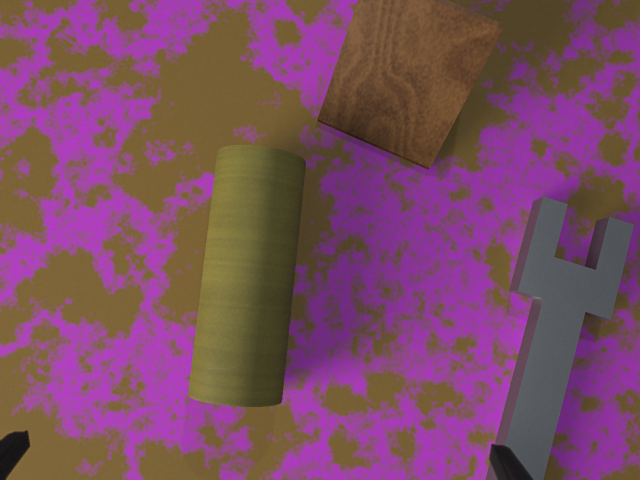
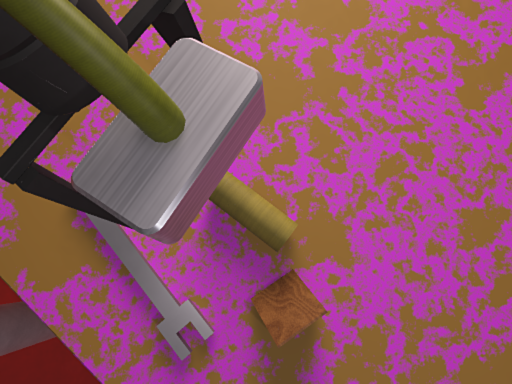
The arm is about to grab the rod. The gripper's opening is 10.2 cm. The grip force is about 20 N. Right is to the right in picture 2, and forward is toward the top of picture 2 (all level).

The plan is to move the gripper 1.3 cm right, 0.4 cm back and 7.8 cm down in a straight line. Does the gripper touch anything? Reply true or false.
false
